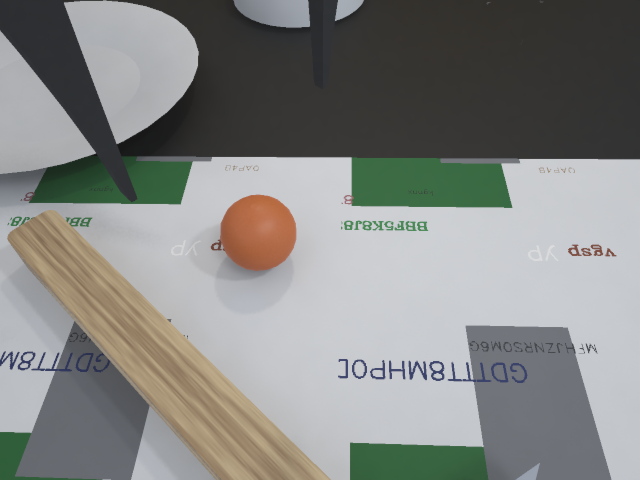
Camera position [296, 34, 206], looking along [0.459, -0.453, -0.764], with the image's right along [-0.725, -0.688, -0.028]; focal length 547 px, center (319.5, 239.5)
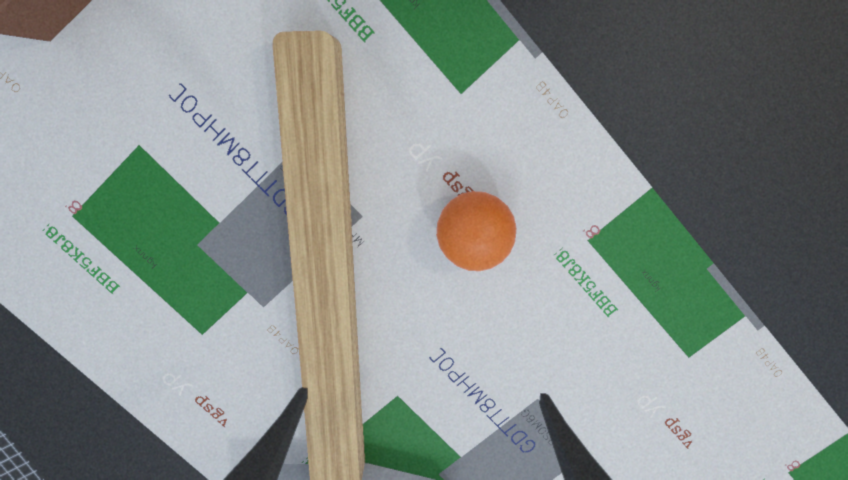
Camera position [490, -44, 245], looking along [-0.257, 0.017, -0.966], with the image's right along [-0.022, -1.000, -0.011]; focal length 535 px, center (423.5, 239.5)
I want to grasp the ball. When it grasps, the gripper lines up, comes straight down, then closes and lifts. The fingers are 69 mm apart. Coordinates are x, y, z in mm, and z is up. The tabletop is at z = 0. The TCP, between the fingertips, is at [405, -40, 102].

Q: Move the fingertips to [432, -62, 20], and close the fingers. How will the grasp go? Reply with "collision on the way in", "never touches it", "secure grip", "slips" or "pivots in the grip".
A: secure grip
